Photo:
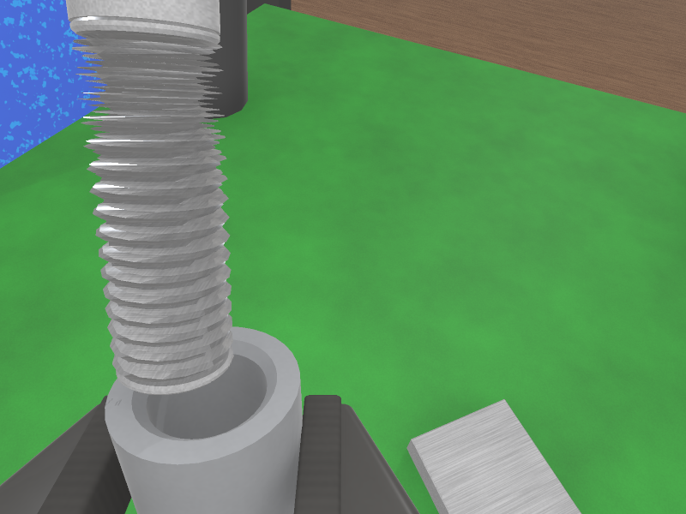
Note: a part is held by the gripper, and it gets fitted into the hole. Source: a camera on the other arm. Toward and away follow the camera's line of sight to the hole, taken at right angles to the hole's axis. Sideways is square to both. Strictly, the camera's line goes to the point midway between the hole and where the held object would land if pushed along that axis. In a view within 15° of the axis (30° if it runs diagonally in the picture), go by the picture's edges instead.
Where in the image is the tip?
[176, 364]

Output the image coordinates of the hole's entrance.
[206, 383]

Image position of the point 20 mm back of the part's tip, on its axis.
[165, 227]

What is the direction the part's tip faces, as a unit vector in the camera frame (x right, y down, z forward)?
[-0.04, 0.95, 0.32]

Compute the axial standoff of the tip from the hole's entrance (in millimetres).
3.0

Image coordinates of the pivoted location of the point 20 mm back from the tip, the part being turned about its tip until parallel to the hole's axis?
[148, 236]

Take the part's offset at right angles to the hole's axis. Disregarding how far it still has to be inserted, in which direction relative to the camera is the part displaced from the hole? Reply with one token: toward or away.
away

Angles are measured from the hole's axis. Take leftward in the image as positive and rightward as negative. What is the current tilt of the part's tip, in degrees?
6.2°

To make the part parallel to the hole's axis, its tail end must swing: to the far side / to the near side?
Near side

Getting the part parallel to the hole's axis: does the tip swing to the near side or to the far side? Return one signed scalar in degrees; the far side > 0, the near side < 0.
+8.1

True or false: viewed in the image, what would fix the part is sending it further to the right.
True
